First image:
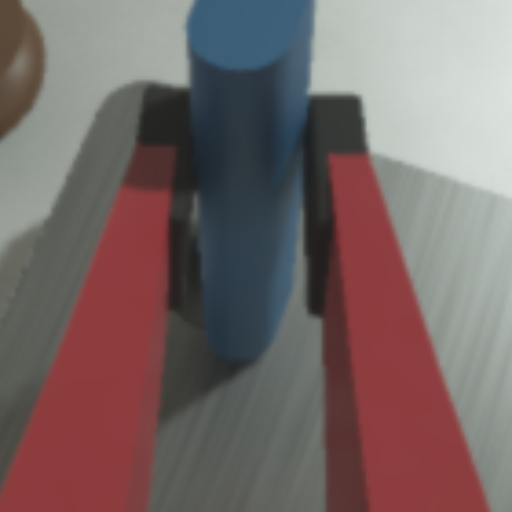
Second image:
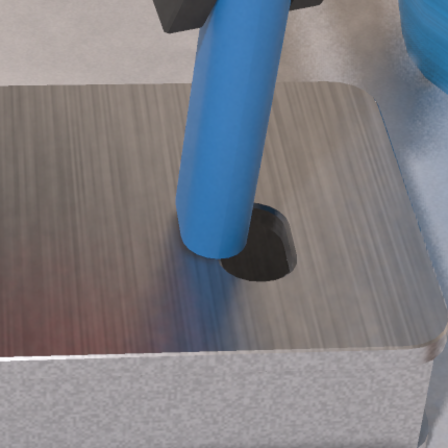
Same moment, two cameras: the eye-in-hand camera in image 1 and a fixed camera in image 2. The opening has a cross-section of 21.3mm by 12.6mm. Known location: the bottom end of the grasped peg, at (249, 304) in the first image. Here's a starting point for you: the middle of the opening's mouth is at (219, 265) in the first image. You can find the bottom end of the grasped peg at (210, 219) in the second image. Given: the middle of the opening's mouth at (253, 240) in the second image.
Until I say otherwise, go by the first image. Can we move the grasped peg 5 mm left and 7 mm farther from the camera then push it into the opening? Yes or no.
No. Tilt the grasped peg's upper end 5° closer to the camera, pivoting on its tip. Then make that move, and push it straight in.
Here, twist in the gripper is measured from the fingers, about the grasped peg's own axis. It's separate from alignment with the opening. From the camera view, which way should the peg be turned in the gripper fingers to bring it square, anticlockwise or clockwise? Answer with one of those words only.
anticlockwise
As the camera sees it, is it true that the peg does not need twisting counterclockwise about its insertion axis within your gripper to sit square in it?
No
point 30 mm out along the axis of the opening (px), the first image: (221, 191)
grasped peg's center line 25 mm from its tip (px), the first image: (250, 233)
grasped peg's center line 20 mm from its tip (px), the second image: (225, 130)
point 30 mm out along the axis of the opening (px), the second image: (267, 95)
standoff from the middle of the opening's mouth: 1 mm
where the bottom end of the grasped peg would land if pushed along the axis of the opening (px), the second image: (210, 224)
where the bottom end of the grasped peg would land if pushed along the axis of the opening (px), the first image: (249, 306)
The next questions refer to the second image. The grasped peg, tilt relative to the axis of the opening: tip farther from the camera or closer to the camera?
farther
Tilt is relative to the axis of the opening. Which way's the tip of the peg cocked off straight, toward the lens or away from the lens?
Away
